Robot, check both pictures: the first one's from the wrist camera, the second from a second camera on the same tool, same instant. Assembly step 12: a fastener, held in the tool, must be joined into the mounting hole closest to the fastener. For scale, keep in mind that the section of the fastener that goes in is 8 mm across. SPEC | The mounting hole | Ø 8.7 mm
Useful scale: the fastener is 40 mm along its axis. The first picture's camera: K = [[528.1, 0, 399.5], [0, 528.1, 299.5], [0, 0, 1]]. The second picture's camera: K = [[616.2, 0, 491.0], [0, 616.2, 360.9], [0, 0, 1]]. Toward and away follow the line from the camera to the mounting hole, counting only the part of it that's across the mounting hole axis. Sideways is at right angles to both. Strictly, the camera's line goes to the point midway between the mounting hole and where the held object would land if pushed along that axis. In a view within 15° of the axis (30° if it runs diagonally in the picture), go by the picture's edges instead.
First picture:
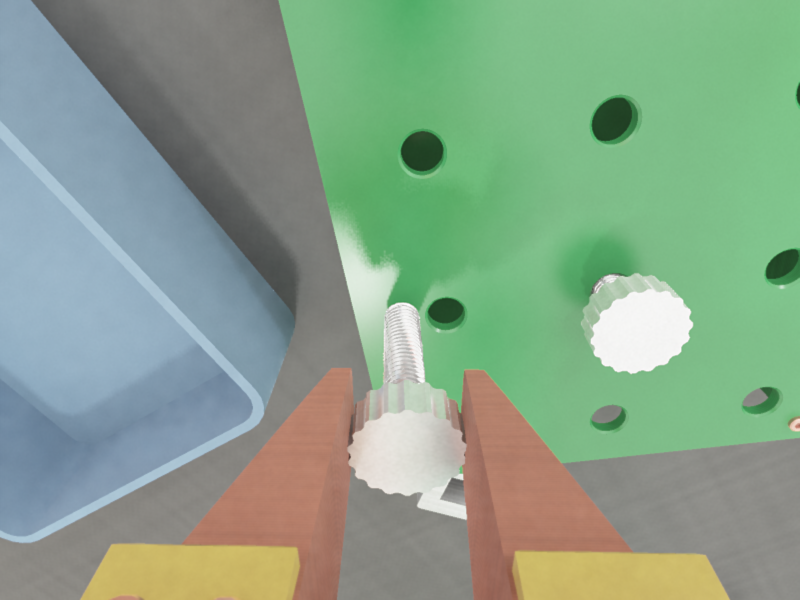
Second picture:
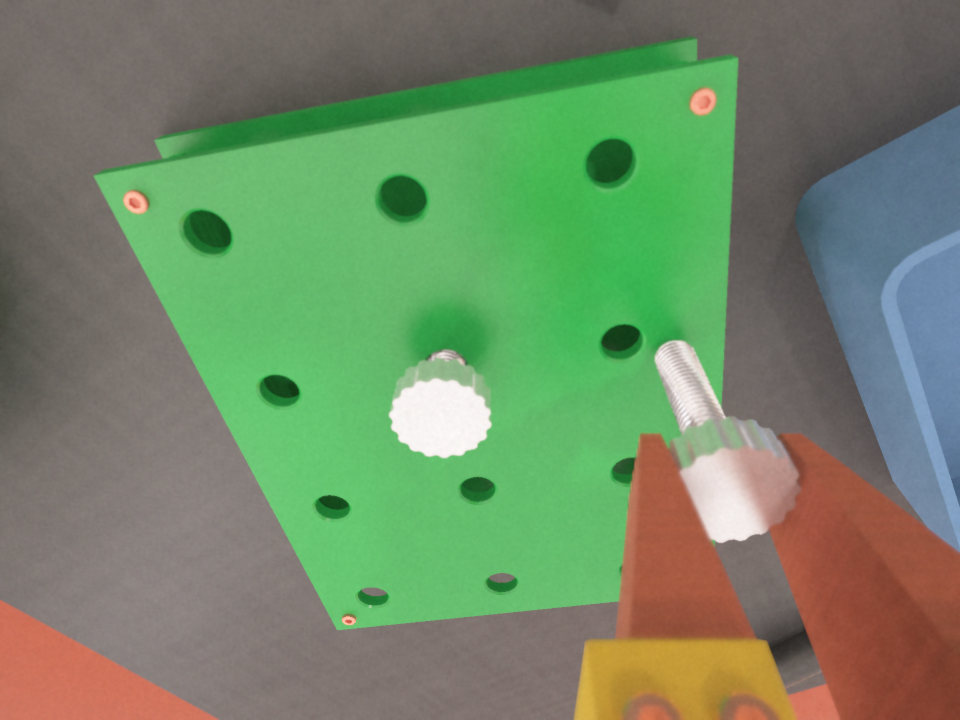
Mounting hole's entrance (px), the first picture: [446, 315]
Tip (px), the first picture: [401, 316]
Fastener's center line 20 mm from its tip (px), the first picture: [404, 373]
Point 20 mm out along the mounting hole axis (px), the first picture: [452, 366]
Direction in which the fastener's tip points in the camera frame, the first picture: [-0.02, -0.52, 0.86]
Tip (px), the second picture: [674, 356]
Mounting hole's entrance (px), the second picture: [622, 343]
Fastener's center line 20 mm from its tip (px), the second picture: [698, 414]
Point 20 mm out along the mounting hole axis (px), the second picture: [642, 403]
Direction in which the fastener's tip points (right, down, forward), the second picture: [0.04, -0.52, 0.85]
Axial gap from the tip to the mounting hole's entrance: 2.9 mm
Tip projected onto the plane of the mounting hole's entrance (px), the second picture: [670, 348]
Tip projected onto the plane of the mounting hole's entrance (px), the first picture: [402, 310]

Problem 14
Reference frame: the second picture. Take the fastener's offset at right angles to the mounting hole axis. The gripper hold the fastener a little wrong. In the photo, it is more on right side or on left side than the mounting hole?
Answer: Right side

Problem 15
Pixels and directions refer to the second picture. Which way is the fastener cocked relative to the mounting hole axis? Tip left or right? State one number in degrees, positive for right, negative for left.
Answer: 1

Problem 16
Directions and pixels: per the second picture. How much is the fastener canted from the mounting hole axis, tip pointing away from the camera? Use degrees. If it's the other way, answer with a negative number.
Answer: 3

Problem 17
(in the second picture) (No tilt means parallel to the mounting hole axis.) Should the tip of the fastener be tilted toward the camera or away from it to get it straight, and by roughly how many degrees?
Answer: Toward the camera, 3°

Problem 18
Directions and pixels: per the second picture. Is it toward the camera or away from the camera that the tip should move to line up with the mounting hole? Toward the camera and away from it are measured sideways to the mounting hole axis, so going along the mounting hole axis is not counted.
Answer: Toward

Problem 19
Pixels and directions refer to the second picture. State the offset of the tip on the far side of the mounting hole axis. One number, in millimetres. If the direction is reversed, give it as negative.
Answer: 5.4

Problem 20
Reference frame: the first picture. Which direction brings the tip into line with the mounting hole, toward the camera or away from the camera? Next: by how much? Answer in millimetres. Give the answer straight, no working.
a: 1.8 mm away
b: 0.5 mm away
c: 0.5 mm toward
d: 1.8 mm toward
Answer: a
